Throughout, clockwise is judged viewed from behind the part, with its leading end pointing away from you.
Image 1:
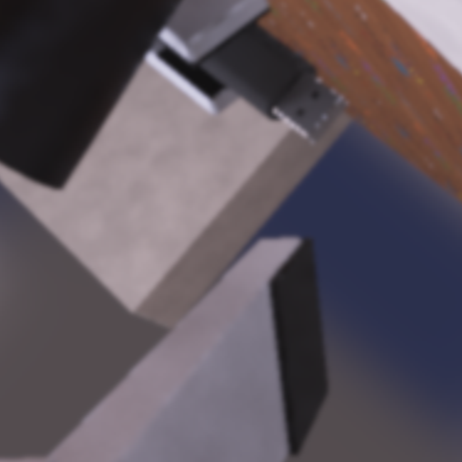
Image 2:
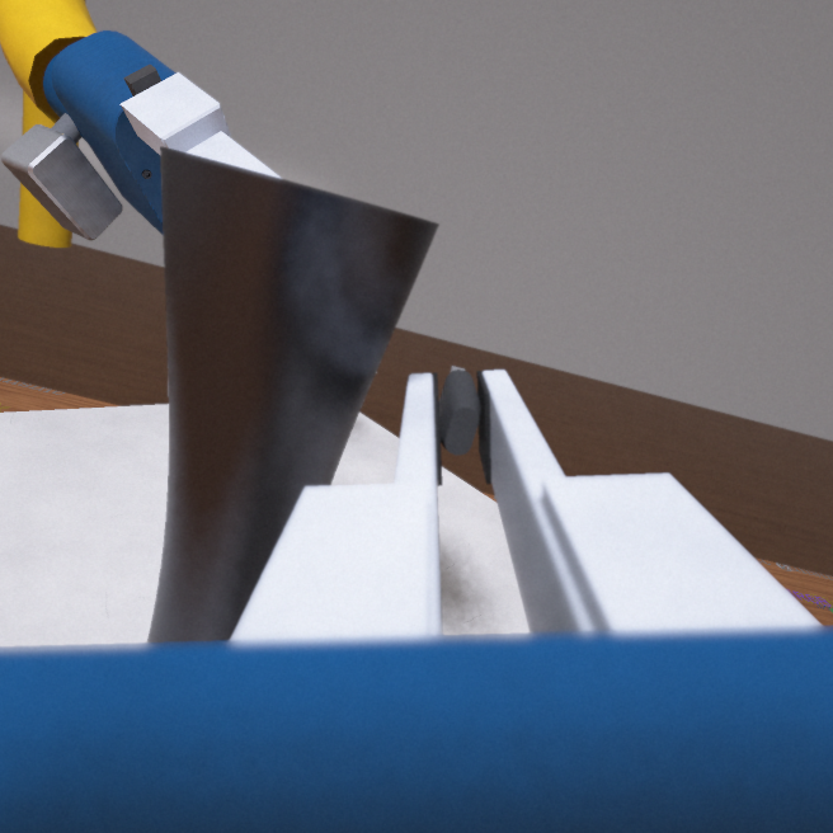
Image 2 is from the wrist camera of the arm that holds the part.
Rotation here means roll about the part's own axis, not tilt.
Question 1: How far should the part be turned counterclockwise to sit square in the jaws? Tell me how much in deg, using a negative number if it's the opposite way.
+18
